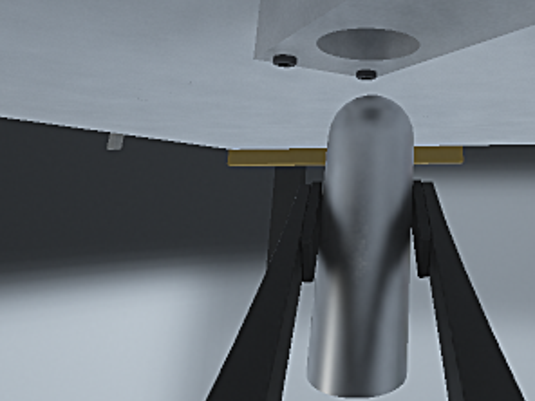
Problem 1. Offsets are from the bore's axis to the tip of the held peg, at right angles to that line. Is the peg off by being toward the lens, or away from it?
Away from the lens, 20.5 mm.
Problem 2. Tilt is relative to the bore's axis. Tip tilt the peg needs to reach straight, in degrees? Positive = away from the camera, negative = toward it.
+2°
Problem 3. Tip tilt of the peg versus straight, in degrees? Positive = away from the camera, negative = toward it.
-2°
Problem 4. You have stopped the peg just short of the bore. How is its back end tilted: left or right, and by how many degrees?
Left, 3°
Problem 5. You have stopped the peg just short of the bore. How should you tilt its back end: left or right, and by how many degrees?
Right, 3°
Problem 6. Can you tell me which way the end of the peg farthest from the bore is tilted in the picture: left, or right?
Left
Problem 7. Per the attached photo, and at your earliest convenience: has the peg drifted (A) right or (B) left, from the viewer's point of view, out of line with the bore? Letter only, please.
A
